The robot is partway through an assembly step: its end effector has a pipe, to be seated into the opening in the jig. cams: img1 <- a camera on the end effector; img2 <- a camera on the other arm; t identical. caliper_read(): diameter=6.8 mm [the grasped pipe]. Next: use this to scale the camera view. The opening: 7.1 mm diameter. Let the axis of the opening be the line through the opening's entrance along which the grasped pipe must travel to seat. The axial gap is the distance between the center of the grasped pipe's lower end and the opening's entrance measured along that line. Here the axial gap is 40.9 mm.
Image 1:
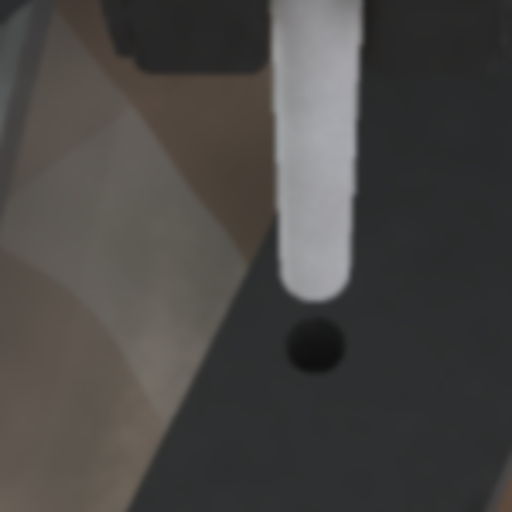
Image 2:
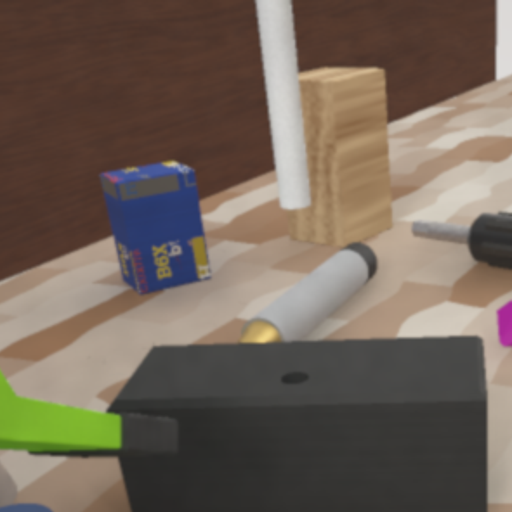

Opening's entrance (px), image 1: (315, 345)
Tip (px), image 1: (315, 268)
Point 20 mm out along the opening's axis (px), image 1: (315, 289)
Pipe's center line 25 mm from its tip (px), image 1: (315, 176)
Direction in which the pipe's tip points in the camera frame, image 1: [-0.01, 0.30, 0.95]
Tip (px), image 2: (295, 204)
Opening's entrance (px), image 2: (294, 378)
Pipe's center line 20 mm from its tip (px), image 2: (285, 108)
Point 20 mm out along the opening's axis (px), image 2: (285, 299)
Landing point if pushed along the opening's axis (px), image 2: (314, 374)
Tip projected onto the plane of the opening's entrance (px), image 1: (314, 386)

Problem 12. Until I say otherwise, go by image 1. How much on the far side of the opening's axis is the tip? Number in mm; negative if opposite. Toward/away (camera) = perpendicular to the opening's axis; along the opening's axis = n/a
-5.0

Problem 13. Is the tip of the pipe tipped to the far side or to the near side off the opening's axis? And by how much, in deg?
0°
